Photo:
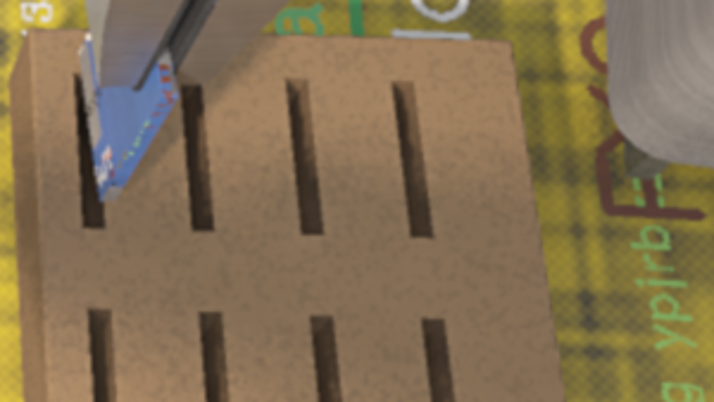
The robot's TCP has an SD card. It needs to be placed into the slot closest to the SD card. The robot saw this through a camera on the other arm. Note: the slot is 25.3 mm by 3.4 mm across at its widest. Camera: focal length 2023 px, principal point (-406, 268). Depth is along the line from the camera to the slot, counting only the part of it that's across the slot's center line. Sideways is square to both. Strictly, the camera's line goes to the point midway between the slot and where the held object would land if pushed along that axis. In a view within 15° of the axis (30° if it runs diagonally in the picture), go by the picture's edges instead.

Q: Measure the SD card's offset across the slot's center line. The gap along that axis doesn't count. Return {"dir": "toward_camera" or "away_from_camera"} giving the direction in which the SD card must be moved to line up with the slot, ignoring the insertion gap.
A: {"dir": "toward_camera"}
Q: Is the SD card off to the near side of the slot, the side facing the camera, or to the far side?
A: far
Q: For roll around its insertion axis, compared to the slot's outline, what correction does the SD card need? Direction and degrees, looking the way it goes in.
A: Clockwise 4°
